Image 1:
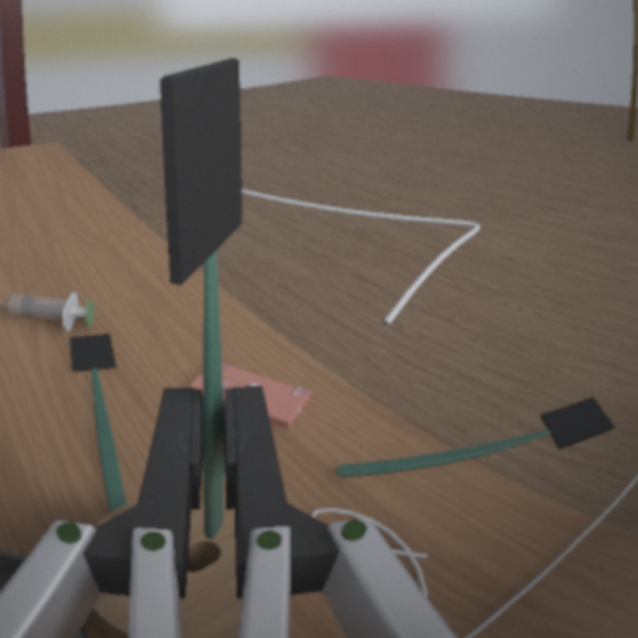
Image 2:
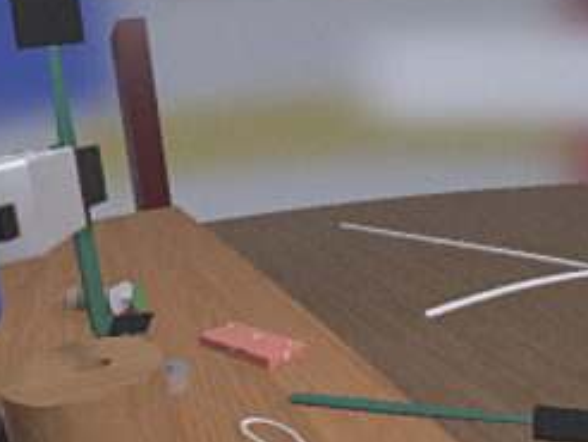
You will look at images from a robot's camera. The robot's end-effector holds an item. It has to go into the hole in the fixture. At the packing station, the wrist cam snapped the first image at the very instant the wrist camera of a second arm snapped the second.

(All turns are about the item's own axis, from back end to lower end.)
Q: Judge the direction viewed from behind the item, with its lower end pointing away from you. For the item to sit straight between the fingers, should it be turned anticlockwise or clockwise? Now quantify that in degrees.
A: anticlockwise, 25 deg
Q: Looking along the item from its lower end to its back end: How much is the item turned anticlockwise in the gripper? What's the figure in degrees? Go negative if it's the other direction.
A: +25
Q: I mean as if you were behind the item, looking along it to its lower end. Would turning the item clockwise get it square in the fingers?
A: no
